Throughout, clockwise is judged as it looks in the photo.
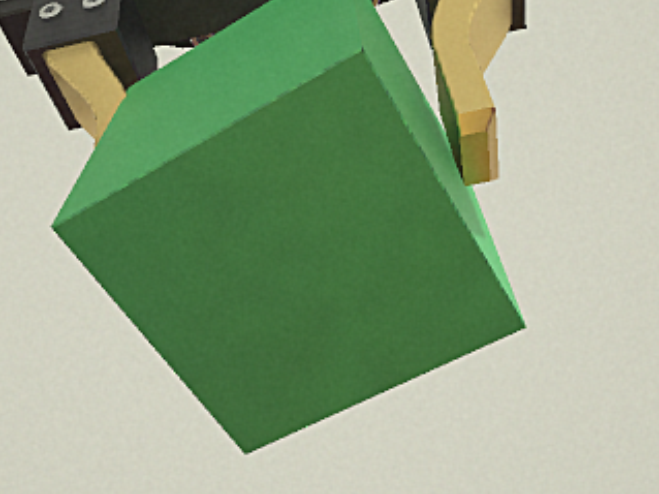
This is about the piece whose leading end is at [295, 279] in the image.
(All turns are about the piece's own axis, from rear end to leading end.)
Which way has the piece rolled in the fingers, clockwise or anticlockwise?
Anticlockwise
